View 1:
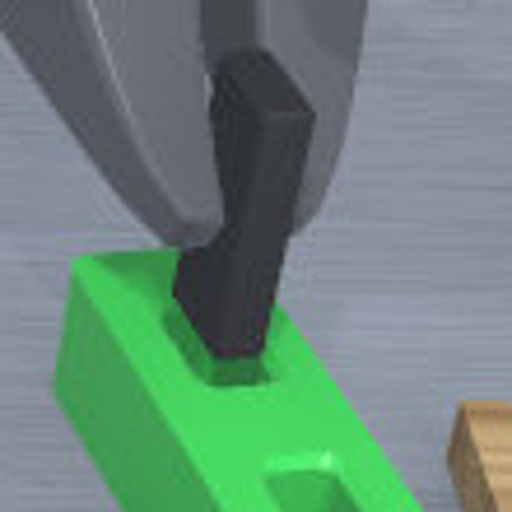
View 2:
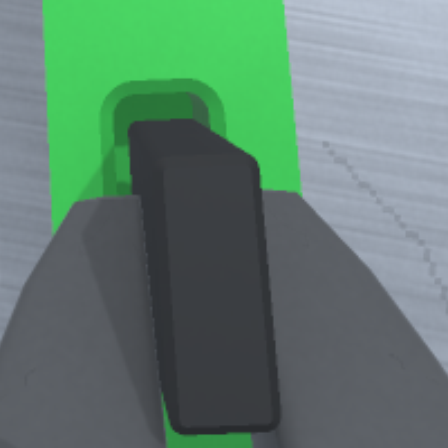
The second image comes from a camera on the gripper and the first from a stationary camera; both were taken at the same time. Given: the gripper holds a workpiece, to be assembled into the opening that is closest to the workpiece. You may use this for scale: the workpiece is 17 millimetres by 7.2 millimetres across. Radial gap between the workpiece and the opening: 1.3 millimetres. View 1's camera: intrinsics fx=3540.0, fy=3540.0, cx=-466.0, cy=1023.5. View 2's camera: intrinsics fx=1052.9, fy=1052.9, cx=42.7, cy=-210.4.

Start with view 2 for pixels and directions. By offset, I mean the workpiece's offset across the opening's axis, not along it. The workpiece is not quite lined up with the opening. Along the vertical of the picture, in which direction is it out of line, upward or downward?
Downward

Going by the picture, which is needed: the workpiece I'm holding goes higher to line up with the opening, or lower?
higher

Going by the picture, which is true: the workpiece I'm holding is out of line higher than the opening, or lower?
lower
